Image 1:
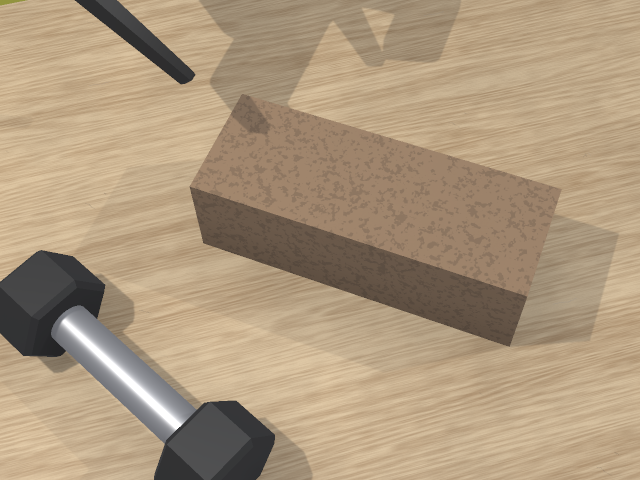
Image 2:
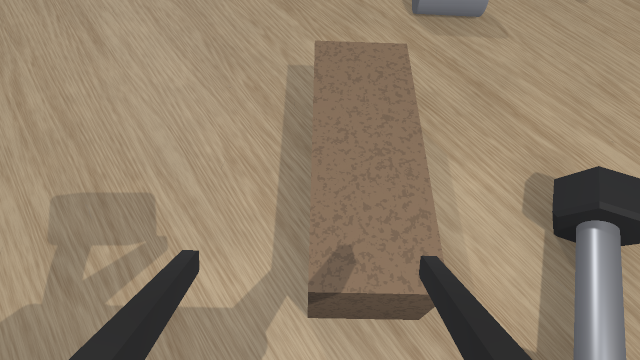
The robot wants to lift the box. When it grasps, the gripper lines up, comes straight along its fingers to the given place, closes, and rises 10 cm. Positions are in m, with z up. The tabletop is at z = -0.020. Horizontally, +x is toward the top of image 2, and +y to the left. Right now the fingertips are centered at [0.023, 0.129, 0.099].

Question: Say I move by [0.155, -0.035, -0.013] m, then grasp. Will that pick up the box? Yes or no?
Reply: No

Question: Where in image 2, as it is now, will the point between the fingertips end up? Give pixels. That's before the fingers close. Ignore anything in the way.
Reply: [369, 29]

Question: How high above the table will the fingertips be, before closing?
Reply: 0.106 m

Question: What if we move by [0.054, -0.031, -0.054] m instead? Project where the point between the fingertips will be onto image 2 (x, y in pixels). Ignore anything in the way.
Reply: [364, 204]

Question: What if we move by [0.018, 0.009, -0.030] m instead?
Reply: [291, 247]
